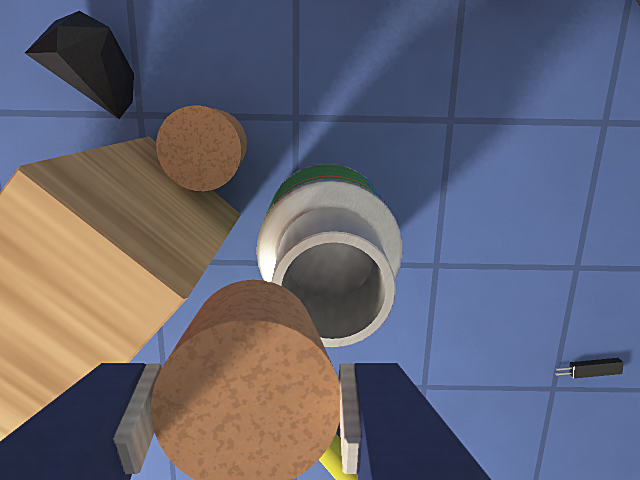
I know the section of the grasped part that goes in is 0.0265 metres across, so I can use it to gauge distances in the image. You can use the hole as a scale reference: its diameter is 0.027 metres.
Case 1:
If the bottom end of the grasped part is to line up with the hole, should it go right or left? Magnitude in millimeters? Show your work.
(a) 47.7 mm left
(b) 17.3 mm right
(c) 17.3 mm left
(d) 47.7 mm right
Leading end at [253, 337], hole at [333, 292]
Gap along the axis ≈ 25.5 mm
Pushed straight in, it lands at [266, 287]
Its miss has a component of 67.0 px left
Scale that way ≈ 3.88 px/mm
Offset = 67.0 / 3.88 = 17.3 mm
Answer: b
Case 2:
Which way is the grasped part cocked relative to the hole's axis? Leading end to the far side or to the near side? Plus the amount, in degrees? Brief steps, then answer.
If it were straight, the grasped part would be seen about 30° from end-on
It's seen about 24° from end-on
Its tail end leans 30 - 24 = 6° to the near side, so its leading end points to the far side
Answer: 6° to the far side
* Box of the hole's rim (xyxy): [281, 242, 385, 338]
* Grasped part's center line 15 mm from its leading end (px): [250, 373]
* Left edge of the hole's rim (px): [281, 288]
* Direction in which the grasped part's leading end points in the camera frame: [-0.11, -0.20, 0.98]
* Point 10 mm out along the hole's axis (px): [334, 309]
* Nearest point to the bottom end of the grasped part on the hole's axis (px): [337, 343]
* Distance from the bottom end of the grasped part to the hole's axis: 17.3 mm
